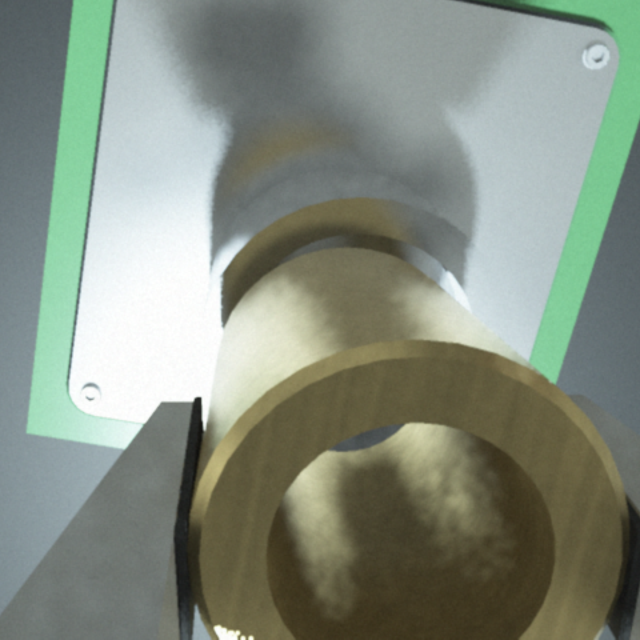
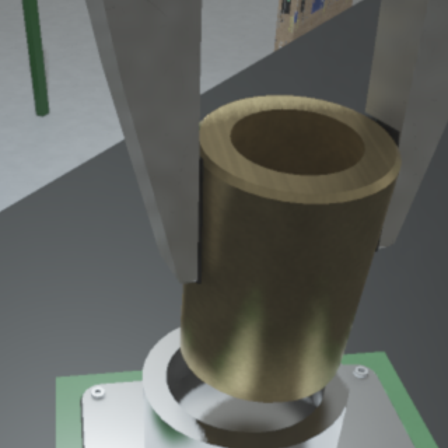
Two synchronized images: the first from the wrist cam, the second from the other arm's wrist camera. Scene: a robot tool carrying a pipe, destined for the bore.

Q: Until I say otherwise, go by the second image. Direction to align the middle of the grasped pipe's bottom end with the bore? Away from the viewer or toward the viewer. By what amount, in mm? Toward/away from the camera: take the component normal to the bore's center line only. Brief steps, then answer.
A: The second image: leading end at (260, 342), bore at (245, 375)
The first image: leading end at (343, 374), bore at (355, 351)
Let g be the gap along the axis, d the offset away from the second image's camera, and s the offset to the right in the second image
s ≈ 2.8 mm
In the second image it looks 8.1 mm out along the axis: 0.76 g + 0.65 d - 0.01 s = 8.1
In the first image it looks -2.7 mm across the axis (right is positive): -0.72 d - 0.7 s = -2.7
Solving: g = 9.8 mm, d = 1.0 mm
Answer: toward, 1.0 mm

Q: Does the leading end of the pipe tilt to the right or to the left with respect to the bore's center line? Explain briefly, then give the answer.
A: Leading end at (260, 342)
50 mm back along its center line: (296, 141)
If it were straight, that would be at (285, 130)
The difference has a component of 12.7 px to the right
At about 5.51 px/mm, that's 12.7 / 5.51 = 2.3 mm
Its back end leans asin(2.3 / 50) = 3° that way, so its leading end points to the left
Answer: left

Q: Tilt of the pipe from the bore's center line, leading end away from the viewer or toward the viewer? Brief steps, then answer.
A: Leading end at (260, 342)
50 mm back along its center line: (296, 141)
If it were straight, that would be at (285, 130)
The difference has a component of 9.2 px toward the viewer
At about 2.16 px/mm, that's 9.2 / 2.16 = 4.3 mm
Its back end leans asin(4.3 / 50) = 5° that way, so its leading end points away from the viewer
Answer: away
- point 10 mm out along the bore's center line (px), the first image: (363, 376)
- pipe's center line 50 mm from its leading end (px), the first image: (409, 558)
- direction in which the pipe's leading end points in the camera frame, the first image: [0.00, -0.19, 0.98]
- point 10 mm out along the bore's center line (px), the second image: (248, 343)
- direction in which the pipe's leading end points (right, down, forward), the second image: [-0.04, 0.67, 0.74]
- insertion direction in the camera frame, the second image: [-0.01, 0.74, 0.67]
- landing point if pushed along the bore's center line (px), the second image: (256, 374)
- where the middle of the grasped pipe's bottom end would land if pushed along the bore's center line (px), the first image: (337, 349)
